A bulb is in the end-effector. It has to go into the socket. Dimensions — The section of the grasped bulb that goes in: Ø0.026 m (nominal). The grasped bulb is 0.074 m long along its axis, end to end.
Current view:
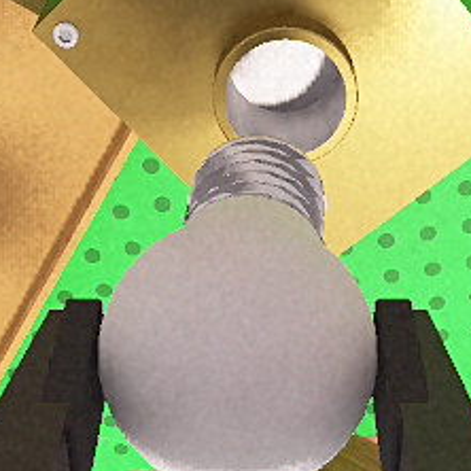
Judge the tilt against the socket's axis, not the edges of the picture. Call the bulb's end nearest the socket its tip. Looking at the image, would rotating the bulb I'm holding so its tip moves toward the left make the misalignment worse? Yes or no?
No
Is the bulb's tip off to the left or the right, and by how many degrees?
The right, 3°
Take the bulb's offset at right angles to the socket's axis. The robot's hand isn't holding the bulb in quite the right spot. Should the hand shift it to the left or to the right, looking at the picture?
It should shift it to the right.
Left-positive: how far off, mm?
6 mm
